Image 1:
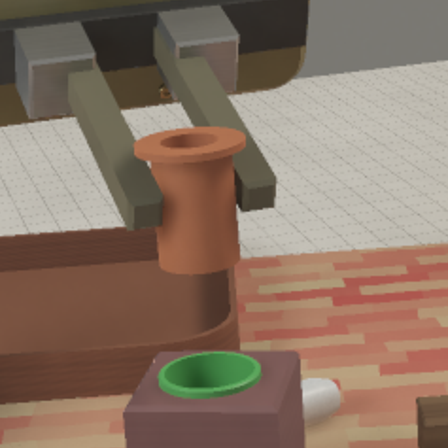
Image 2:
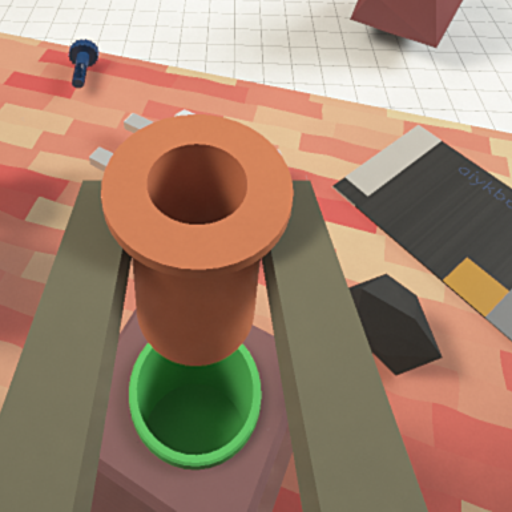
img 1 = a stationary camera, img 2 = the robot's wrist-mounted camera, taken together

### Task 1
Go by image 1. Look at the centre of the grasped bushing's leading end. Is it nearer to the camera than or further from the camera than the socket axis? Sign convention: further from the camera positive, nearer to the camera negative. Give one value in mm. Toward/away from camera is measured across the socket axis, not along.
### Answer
0.1
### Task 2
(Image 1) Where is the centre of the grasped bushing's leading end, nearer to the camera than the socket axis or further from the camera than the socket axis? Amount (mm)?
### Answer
0.1 mm further
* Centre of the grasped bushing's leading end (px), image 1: (200, 260)
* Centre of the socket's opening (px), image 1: (209, 370)
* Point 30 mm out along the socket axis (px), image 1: (201, 265)
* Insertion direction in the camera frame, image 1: [0.06, 0.96, 0.26]
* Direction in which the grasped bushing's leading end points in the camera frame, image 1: [0.06, 0.96, 0.26]
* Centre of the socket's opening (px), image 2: (195, 386)
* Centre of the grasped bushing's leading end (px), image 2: (195, 303)
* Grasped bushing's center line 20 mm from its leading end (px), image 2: (196, 234)
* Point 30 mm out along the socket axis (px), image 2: (194, 306)
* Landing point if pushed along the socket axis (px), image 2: (195, 387)
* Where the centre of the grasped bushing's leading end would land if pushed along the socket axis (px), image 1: (208, 370)
